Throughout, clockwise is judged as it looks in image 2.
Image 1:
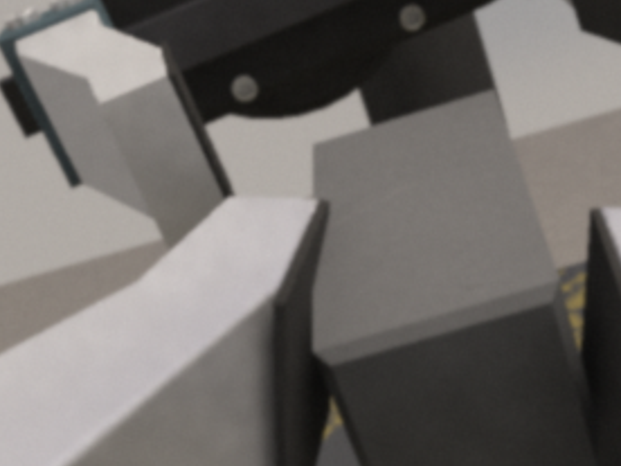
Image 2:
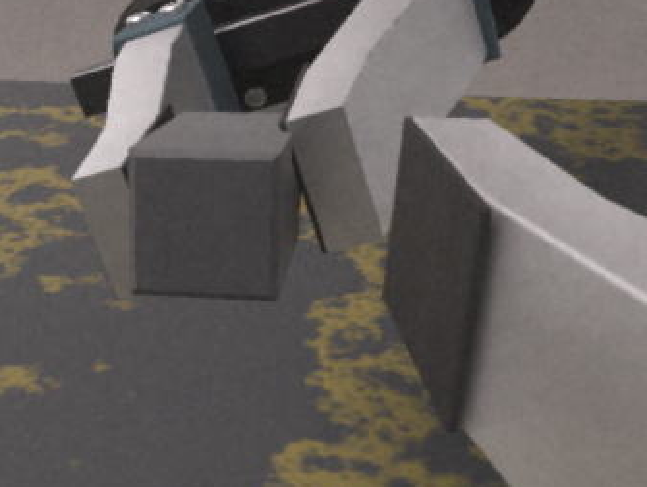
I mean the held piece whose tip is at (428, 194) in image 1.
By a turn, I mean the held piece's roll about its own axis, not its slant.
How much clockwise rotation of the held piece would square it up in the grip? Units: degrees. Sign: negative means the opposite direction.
-17.1
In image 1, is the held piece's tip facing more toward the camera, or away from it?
Away
